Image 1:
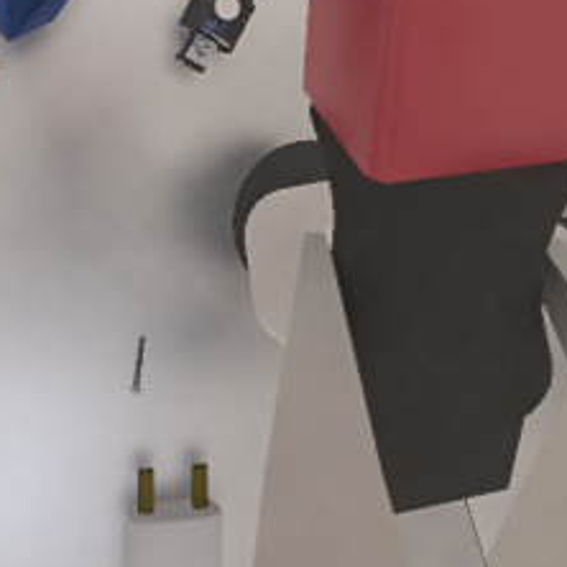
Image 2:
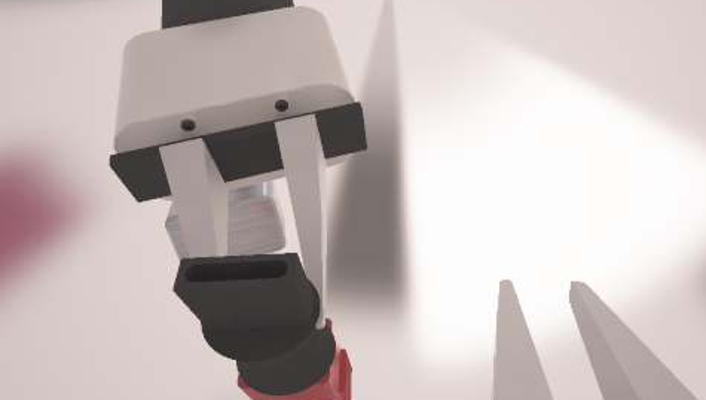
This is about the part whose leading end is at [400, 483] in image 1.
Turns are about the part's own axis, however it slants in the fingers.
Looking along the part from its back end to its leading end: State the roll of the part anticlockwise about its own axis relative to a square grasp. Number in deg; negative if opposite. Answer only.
14
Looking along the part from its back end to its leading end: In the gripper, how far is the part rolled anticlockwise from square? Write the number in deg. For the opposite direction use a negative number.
14
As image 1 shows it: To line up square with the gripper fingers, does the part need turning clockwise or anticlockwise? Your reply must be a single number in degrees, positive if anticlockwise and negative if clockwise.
-14
